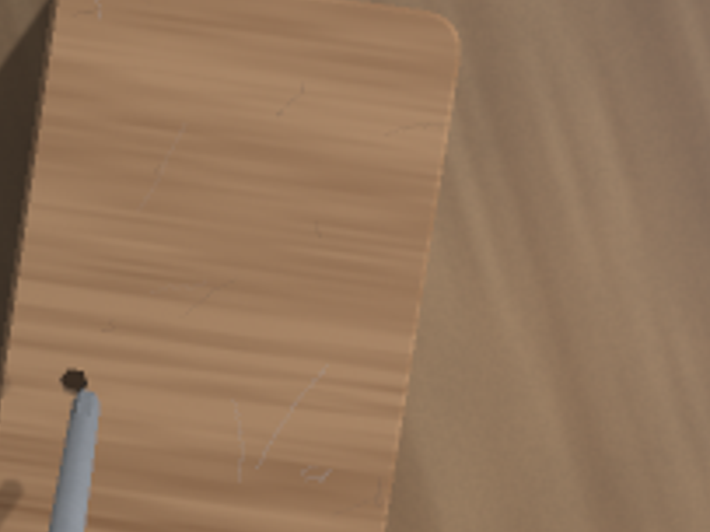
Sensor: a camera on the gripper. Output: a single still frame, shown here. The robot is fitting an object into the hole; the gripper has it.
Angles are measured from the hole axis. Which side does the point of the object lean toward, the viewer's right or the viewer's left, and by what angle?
The viewer's right, 4°
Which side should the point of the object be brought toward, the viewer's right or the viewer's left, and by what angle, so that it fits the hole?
The viewer's left, 4°
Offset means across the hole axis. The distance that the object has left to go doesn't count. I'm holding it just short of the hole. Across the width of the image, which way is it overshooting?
To the right.
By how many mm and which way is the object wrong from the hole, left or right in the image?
1.3 mm right
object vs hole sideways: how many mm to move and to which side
1.3 mm, left
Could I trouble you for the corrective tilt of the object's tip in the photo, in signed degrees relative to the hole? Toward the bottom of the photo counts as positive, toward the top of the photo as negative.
+4°
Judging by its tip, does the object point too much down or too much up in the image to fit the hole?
up
